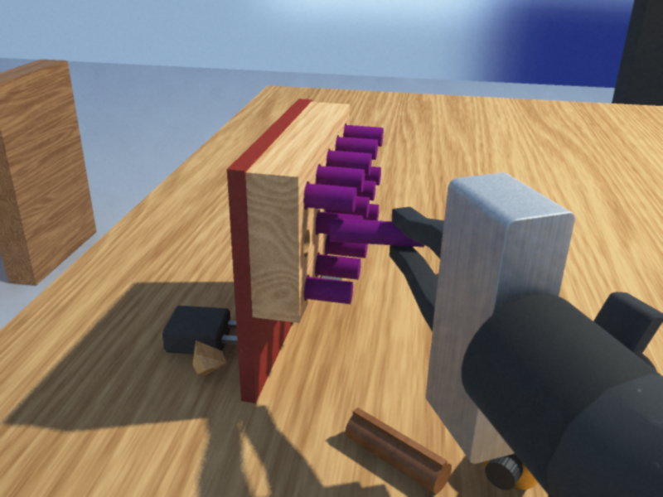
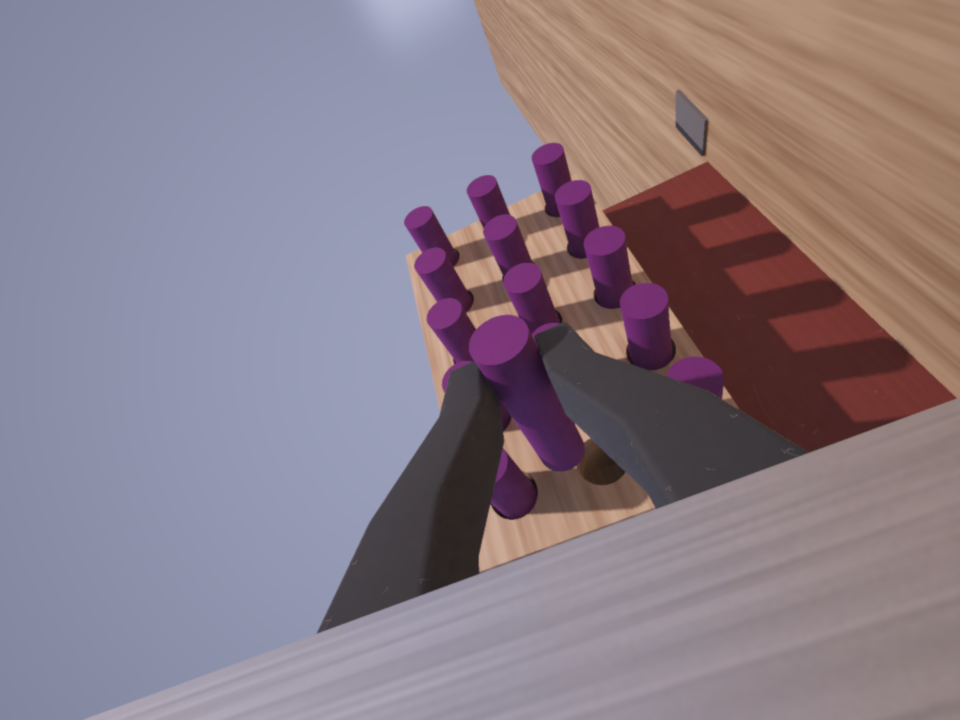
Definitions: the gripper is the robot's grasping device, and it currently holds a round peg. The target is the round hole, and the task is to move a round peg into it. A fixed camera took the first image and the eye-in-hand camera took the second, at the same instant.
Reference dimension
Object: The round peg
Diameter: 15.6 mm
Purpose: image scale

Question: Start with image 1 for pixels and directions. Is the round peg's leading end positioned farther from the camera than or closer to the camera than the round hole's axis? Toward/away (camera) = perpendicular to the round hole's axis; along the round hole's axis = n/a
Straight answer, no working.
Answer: Closer
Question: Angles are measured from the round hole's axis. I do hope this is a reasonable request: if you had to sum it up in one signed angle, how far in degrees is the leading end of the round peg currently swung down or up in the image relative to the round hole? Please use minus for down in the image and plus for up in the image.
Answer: -3°
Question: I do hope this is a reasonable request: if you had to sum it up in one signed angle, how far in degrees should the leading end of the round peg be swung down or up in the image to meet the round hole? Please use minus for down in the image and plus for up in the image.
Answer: +3°
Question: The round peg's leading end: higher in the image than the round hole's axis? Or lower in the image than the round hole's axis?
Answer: Higher
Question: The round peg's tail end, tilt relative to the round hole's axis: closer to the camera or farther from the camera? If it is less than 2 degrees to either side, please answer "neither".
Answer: Farther
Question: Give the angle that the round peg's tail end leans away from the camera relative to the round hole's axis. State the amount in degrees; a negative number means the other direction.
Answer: 4
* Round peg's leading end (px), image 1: (331, 229)
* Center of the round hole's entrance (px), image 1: (306, 243)
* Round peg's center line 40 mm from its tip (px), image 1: (392, 233)
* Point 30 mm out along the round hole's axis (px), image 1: (351, 248)
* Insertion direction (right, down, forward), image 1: [-0.98, -0.10, 0.17]
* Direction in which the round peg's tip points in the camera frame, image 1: [-0.99, -0.06, 0.11]
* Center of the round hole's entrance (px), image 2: (601, 459)
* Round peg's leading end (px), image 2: (561, 449)
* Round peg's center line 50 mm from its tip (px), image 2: (513, 365)
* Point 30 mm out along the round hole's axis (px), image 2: (586, 423)
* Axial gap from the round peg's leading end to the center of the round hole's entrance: 0.016 m
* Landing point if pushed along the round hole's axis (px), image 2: (571, 466)
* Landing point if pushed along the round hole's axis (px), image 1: (307, 227)
